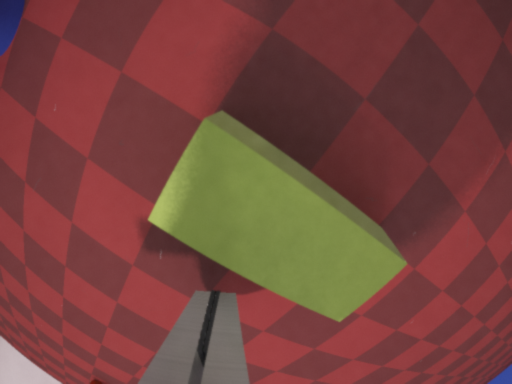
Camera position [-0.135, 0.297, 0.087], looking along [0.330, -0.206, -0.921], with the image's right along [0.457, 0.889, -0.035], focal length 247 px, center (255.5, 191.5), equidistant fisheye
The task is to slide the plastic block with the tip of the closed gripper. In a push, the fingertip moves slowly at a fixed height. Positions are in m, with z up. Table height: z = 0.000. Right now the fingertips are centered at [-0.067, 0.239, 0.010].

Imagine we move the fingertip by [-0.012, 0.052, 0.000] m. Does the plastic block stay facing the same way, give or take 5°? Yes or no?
No

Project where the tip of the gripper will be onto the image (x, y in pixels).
[316, 241]

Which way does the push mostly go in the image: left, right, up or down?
right

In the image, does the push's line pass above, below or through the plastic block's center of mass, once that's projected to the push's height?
Below it
